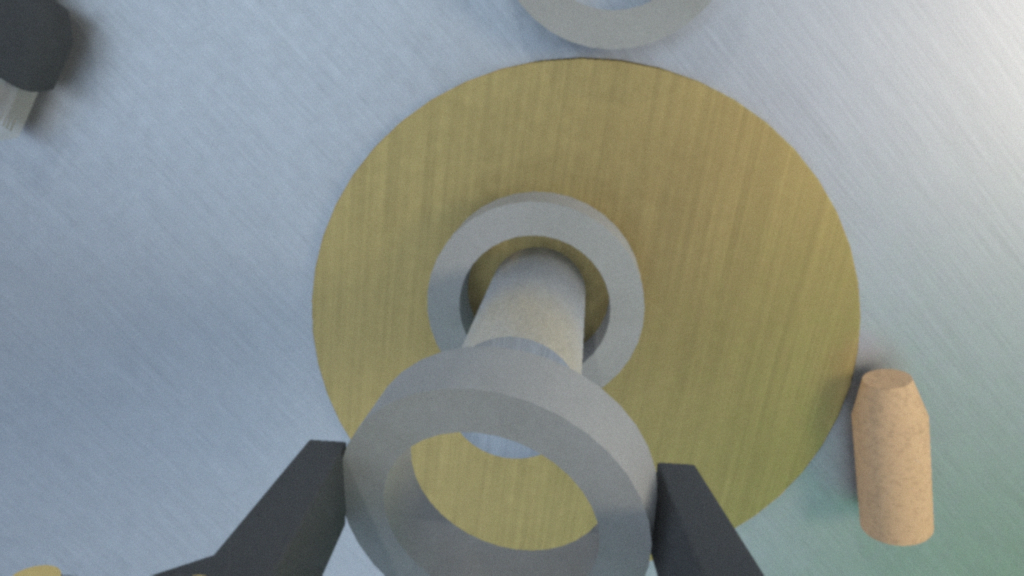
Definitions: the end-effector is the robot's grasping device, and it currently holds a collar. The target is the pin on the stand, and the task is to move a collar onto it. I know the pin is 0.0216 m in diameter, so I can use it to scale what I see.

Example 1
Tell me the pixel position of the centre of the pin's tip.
(512, 399)

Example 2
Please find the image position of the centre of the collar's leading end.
(507, 473)

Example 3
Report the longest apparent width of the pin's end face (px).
135 px

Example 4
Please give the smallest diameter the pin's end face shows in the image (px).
120 px

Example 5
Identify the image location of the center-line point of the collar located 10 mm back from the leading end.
(490, 517)

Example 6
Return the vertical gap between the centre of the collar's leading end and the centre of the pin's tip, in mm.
4.9 mm

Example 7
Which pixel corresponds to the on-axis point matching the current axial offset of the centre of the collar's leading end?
(508, 413)

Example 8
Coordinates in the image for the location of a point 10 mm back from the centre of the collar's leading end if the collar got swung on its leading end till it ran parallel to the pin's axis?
(499, 510)

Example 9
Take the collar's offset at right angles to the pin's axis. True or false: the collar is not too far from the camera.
False

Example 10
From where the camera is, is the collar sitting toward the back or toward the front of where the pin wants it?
back

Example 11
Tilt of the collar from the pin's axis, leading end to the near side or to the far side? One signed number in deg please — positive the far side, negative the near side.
-9.9

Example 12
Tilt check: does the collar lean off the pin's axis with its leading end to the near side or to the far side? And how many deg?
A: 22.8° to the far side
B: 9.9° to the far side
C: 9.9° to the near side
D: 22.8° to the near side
C

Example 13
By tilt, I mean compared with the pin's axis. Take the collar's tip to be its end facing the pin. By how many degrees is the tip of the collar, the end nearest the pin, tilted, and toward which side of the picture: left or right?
6.3° to the right
